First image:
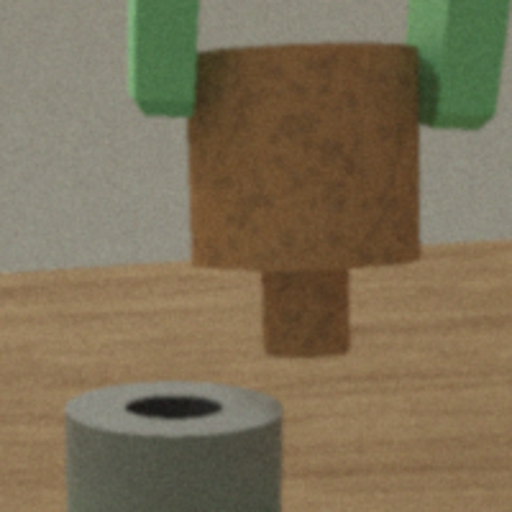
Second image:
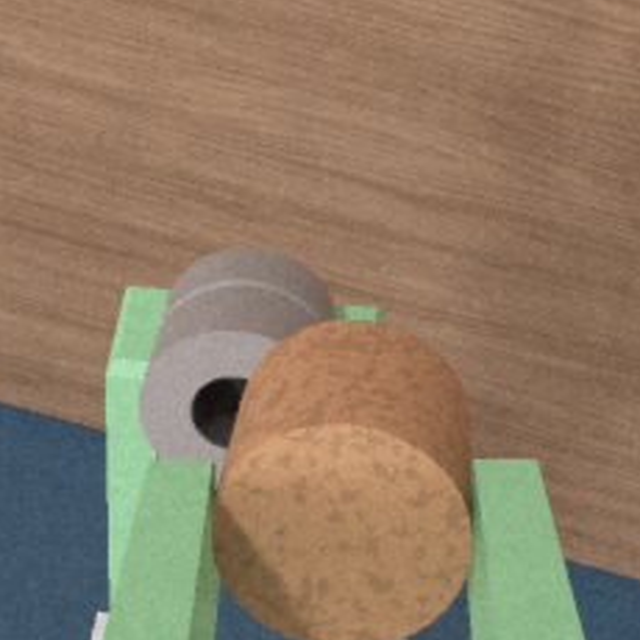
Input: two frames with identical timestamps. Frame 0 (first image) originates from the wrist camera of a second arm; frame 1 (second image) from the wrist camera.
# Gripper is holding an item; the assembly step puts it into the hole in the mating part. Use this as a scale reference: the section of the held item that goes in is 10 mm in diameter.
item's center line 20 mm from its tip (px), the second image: (349, 467)
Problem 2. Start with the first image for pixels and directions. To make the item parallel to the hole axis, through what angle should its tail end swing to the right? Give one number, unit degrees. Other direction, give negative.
+1.9
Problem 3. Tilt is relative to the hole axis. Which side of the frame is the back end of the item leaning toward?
Left
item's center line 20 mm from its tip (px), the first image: (303, 177)
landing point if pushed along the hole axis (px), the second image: (361, 362)
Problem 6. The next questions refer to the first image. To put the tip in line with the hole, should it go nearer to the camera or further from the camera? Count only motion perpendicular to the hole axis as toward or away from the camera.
nearer
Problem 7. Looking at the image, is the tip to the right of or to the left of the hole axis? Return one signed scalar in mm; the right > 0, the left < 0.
+15
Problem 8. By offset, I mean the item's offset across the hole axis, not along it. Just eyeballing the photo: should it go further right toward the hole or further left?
It should go further left.
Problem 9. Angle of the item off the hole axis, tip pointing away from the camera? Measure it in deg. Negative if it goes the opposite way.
-4.2
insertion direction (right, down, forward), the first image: [0.00, 0.98, 0.18]
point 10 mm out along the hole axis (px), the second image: (224, 460)
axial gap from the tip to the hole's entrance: 4 mm
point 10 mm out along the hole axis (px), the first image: (174, 317)
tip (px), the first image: (306, 352)
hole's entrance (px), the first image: (174, 406)
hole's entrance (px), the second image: (233, 413)
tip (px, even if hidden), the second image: (360, 380)
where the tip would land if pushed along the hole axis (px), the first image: (306, 387)
